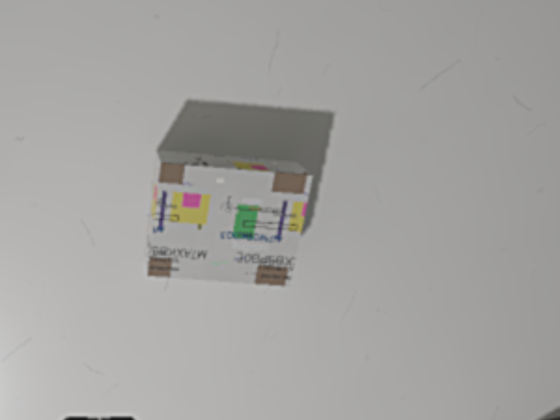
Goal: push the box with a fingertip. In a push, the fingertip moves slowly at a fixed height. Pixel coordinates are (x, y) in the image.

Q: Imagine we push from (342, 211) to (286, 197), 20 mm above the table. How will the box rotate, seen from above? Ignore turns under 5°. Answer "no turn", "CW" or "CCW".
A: CCW
